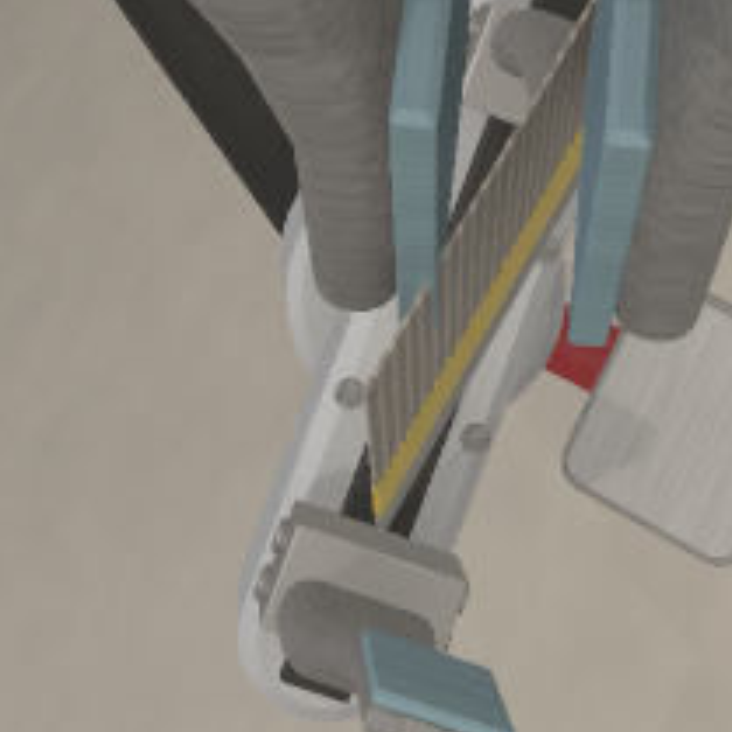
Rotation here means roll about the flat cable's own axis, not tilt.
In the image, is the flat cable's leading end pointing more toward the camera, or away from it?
Away

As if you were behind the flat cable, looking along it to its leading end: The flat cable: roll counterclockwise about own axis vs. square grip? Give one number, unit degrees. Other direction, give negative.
-23
